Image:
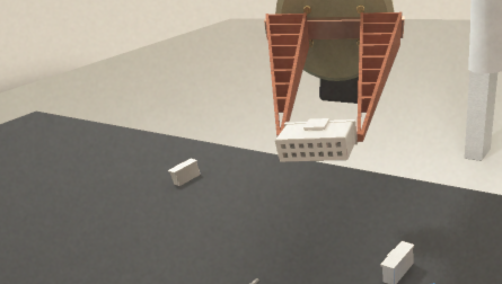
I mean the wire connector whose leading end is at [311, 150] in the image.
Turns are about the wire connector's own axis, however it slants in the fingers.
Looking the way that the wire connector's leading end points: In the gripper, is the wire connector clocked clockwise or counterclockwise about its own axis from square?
Clockwise

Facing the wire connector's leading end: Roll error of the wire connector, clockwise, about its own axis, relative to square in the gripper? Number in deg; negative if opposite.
-6

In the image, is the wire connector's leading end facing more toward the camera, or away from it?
Toward

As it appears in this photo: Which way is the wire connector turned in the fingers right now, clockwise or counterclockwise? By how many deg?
Counterclockwise, 6 degrees
